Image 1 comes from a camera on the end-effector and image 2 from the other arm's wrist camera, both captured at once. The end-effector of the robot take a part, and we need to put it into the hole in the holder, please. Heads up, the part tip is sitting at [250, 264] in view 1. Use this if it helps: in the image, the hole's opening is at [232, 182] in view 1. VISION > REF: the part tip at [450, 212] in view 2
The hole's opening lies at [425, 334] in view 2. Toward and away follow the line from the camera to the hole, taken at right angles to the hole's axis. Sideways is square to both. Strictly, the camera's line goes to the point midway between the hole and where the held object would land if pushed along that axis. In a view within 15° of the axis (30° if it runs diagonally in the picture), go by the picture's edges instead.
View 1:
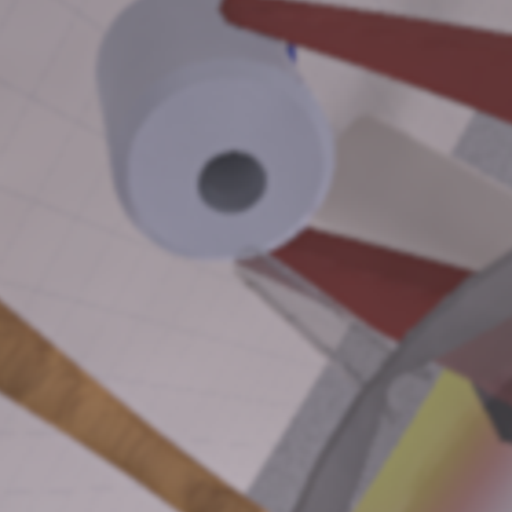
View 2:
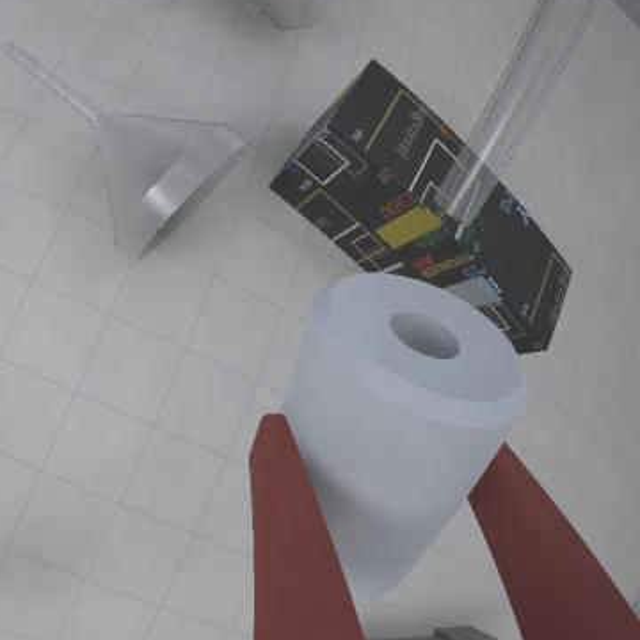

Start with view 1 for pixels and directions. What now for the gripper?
Swing the part's rear end 14.2 degrees left and 9.4 degrees to the far side, pivoting on its tip. Shift the part 3.9 mm to the near side. Then slide it straight in.
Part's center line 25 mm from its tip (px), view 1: [318, 319]
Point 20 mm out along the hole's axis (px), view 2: [471, 203]
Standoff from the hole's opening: 18.7 mm
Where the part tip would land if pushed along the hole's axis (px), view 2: [406, 338]
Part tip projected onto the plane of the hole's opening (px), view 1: [230, 206]

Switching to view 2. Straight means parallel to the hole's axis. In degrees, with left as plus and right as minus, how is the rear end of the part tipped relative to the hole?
-15.7°

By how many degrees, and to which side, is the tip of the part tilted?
15.7° to the left
